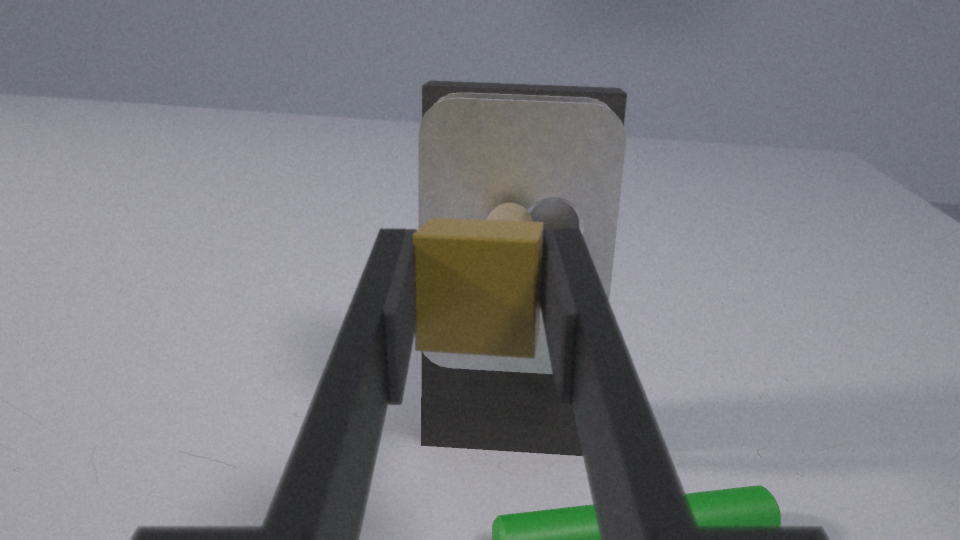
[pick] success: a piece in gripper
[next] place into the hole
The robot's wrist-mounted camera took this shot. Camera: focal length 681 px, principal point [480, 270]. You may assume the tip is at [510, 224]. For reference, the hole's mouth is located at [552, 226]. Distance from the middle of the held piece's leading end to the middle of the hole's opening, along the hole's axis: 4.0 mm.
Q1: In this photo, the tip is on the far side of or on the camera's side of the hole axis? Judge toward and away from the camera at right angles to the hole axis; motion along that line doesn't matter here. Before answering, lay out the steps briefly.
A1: Tip at [510, 224], hole at [552, 226]
Gap along the axis ≈ 4.0 mm
Pushed straight in, it lands at [510, 220]
Its miss has a component of 7.9 px towards the camera
Scale that way ≈ 3.28 px/mm
Offset = 7.9 / 3.28 = 2.4 mm
=> camera's side

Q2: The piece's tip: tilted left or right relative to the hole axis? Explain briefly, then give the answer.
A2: Tip at [510, 224]
50 mm back along its center line: [487, 271]
If it were straight, that would be at [505, 288]
The difference has a component of 18.0 px left
At about 4.57 px/mm, that's 18.0 / 4.57 = 3.9 mm
Its rear end leans asin(3.9 / 50) = 4° that way, so its tip points right
=> right

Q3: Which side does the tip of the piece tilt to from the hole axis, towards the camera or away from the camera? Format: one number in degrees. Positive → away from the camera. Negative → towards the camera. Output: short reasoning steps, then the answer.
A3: Tip at [510, 224]
50 mm back along its center line: [487, 271]
If it were straight, that would be at [505, 288]
The difference has a component of 16.7 px towards the camera
At about 4.28 px/mm, that's 16.7 / 4.28 = 3.9 mm
Its rear end leans asin(3.9 / 50) = 4° that way, so its tip points away from the camera
=> 4
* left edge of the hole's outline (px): [526, 227]
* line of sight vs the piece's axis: 13 deg
